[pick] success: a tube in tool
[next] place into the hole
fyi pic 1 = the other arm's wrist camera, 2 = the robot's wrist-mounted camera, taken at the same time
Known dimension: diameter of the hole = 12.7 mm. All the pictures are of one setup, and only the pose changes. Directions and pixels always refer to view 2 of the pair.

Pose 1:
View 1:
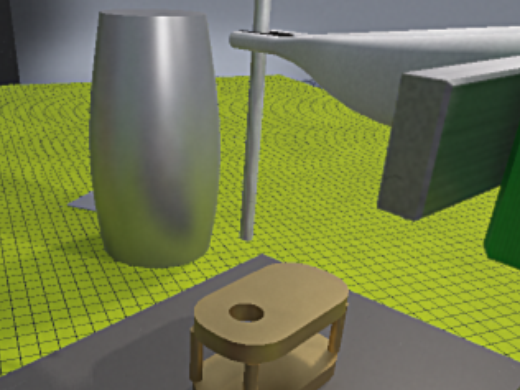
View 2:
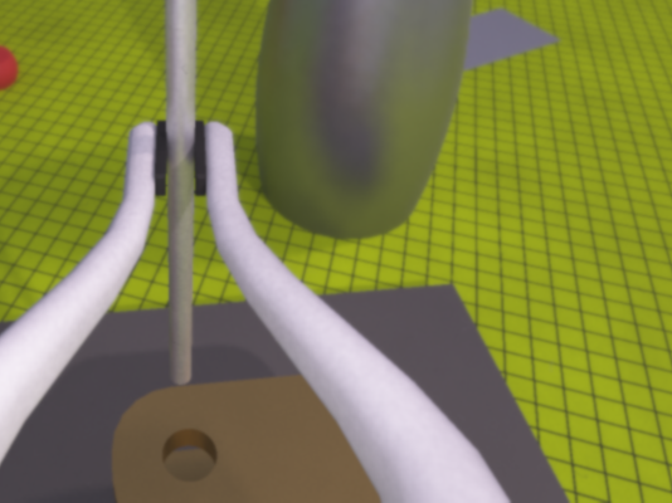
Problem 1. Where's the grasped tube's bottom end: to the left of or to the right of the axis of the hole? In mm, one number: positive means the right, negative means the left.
-2

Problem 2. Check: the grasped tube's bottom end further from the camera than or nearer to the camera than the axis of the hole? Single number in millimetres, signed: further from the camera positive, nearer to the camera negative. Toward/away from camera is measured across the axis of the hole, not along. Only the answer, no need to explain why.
1

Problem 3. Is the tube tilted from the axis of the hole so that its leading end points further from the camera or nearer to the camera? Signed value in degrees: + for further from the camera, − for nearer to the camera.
0
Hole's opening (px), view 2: (189, 454)

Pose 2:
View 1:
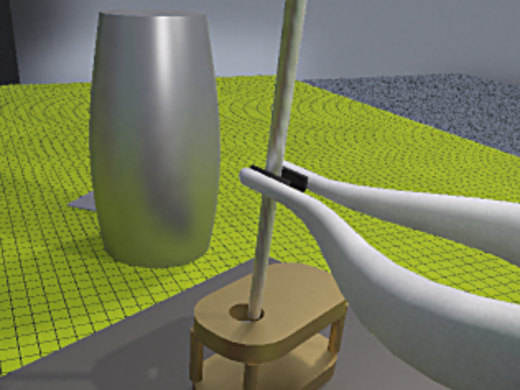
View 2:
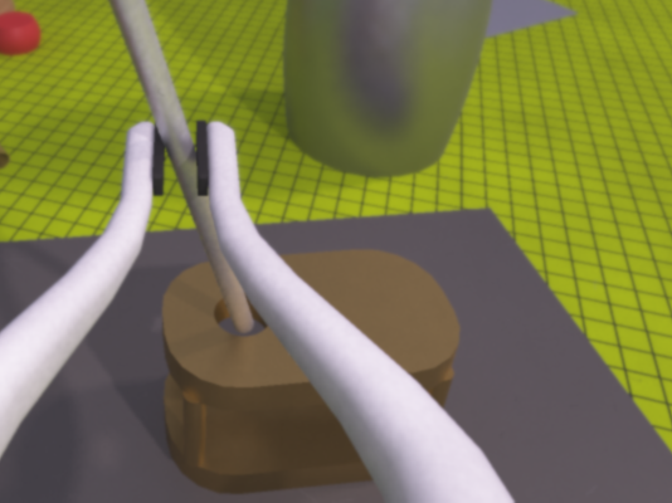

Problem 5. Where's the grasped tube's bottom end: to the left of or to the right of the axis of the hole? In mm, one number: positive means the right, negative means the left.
0

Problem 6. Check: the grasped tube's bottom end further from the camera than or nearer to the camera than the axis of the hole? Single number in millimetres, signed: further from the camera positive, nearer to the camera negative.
-4

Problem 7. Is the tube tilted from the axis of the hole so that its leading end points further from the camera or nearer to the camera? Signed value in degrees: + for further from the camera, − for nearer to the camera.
17
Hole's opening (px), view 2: (242, 314)

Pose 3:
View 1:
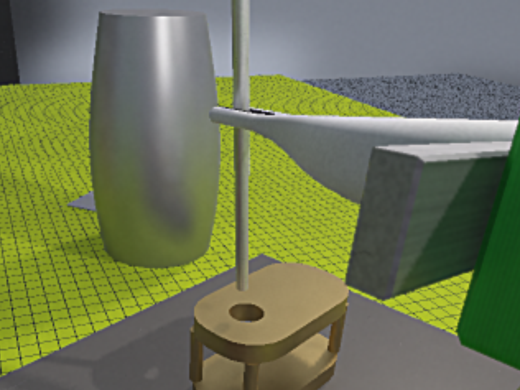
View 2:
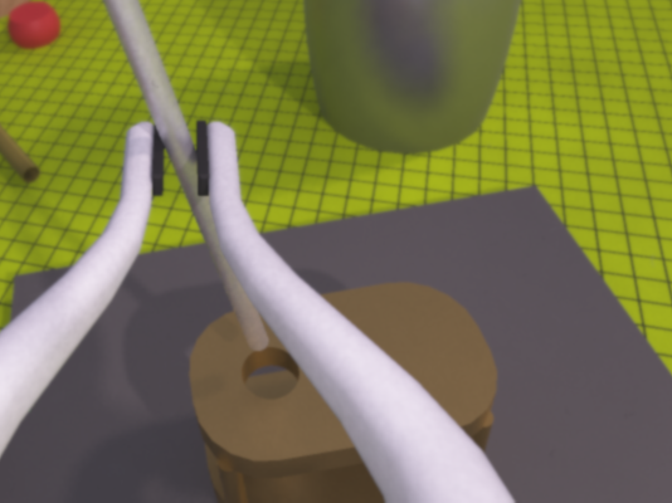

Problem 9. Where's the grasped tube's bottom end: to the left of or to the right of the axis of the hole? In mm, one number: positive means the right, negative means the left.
-2

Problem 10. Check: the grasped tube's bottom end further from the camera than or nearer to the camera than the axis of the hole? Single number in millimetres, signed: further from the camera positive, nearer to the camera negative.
1

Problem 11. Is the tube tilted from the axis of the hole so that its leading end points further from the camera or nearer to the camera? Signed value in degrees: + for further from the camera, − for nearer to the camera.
3
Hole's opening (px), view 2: (270, 372)

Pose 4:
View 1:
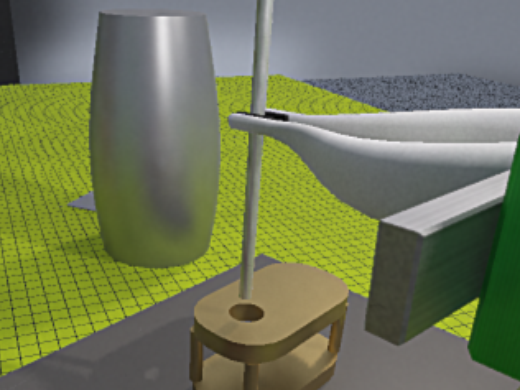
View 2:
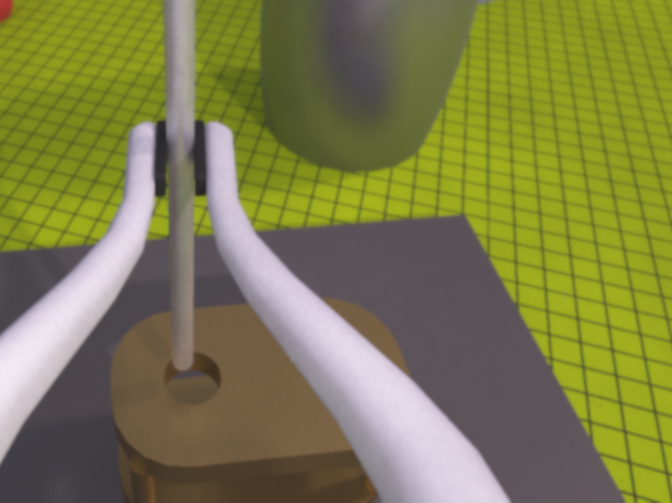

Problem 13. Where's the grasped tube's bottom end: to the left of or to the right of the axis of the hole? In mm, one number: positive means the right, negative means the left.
-2

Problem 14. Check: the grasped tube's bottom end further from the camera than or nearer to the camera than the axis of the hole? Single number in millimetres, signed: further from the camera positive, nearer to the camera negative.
-1

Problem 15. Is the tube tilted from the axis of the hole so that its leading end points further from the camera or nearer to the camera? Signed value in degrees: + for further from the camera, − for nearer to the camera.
0
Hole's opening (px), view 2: (192, 377)

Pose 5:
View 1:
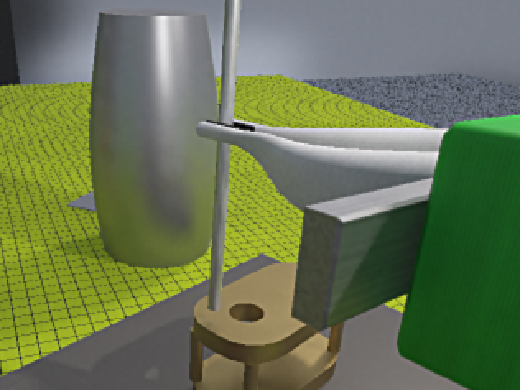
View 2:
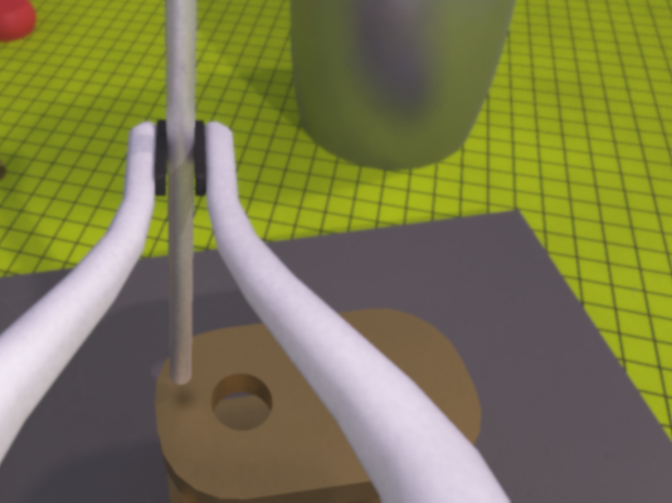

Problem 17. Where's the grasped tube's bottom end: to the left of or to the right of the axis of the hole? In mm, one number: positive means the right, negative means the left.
-12

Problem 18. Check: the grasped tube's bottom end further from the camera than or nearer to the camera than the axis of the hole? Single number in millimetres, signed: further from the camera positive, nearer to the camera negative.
4

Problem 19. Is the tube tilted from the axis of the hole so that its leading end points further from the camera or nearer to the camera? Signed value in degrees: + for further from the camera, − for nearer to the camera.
-3
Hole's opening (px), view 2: (241, 401)
